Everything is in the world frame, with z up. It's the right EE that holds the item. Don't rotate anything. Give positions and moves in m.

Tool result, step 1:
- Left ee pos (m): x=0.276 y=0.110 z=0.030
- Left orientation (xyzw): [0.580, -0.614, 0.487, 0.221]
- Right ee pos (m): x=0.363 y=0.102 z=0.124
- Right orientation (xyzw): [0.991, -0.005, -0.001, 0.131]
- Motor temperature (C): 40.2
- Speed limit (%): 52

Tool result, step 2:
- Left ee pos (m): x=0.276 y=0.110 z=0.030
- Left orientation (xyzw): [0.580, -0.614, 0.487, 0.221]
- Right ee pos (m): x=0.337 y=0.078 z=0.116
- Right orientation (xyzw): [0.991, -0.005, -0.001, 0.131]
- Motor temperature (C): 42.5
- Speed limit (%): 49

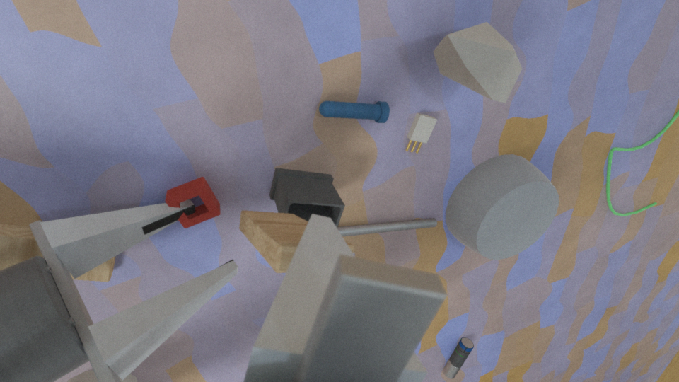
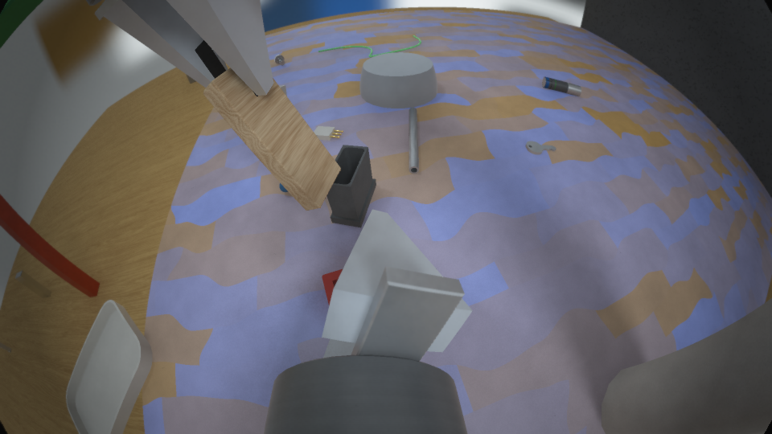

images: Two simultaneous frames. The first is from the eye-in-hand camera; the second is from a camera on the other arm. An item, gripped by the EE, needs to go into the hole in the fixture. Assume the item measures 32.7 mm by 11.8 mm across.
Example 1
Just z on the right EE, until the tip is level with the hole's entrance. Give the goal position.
x=0.337 y=0.078 z=0.106
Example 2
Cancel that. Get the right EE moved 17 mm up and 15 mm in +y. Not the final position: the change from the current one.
x=0.000 y=0.015 z=0.017
